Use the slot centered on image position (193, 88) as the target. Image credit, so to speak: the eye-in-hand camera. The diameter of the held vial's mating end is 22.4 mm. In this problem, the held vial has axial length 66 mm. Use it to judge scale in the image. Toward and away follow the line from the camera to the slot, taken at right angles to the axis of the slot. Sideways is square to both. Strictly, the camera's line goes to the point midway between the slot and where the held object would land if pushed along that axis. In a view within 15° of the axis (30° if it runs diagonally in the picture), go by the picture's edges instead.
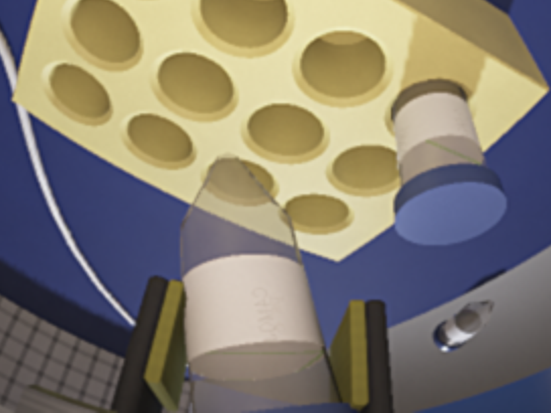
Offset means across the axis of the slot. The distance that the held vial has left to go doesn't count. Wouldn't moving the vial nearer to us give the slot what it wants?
No
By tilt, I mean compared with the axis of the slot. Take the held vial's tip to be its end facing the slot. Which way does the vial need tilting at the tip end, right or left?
Right
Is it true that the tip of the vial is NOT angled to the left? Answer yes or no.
no
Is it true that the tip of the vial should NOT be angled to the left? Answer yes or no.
yes
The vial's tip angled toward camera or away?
away
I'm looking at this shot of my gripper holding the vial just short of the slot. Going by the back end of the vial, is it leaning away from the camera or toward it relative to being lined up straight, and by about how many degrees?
Toward the camera, 6.5°
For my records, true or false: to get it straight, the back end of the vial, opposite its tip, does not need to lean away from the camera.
False
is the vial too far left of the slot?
no
